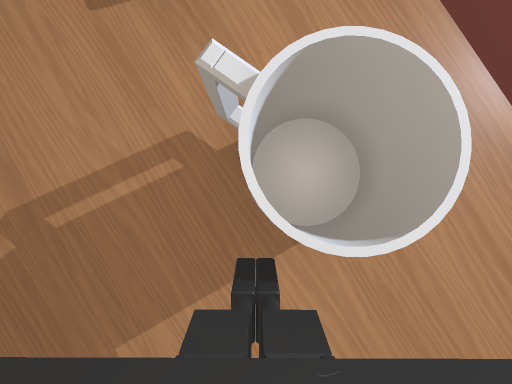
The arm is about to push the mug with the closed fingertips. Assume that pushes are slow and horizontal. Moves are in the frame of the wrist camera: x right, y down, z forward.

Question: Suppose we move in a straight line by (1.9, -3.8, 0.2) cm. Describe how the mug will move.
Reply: It slides along with almost no turn.
